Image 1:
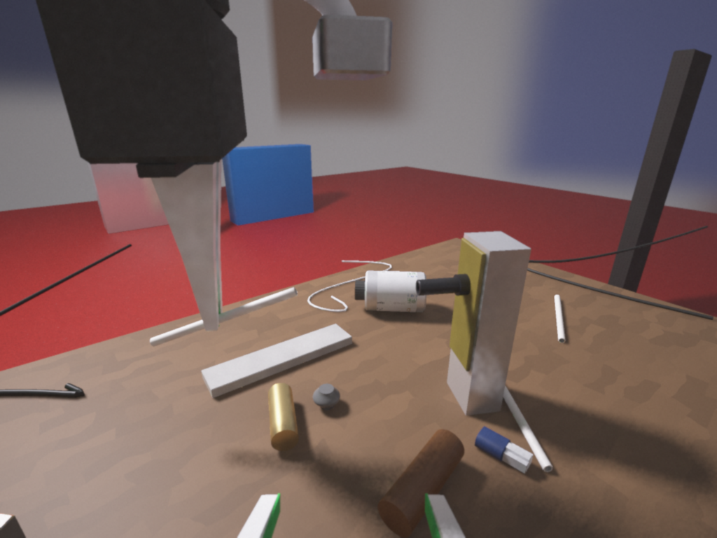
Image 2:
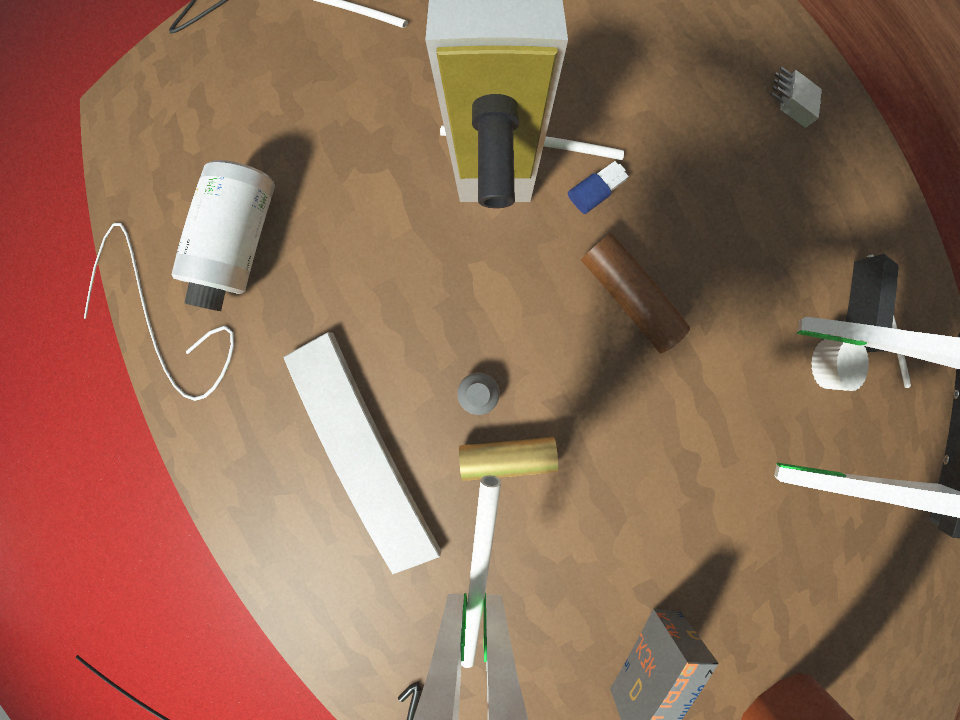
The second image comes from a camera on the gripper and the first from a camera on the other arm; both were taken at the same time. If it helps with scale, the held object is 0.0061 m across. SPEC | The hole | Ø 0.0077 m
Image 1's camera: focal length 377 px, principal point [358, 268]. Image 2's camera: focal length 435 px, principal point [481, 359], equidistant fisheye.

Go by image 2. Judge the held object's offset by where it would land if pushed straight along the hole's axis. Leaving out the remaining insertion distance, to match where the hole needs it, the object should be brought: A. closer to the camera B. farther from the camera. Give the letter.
B

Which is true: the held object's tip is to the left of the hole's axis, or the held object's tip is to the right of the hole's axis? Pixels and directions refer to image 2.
Left

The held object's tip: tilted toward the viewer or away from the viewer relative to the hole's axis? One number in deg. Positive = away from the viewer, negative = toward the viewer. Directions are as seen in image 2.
-20.1

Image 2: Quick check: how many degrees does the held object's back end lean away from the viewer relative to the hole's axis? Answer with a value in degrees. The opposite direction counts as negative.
+20.1

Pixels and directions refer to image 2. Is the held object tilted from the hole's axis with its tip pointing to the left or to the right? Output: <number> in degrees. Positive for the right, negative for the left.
+5.5

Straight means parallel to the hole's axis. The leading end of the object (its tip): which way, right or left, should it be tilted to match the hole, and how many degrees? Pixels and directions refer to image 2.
Left, 5.5°
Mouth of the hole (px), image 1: [417, 287]
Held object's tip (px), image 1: [295, 291]
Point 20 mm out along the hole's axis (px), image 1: [389, 289]
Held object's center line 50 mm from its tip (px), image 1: [226, 316]
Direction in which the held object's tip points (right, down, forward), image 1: [0.94, -0.33, -0.08]
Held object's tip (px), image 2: [490, 481]
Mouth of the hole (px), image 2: [496, 202]
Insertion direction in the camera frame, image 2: [0.00, -1.00, 0.00]
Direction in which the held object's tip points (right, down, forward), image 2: [0.09, -0.93, -0.34]
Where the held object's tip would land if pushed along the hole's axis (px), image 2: [490, 199]
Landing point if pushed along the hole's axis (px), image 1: [417, 283]

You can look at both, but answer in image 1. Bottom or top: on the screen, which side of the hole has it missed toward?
top

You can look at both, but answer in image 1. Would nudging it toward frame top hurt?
Yes
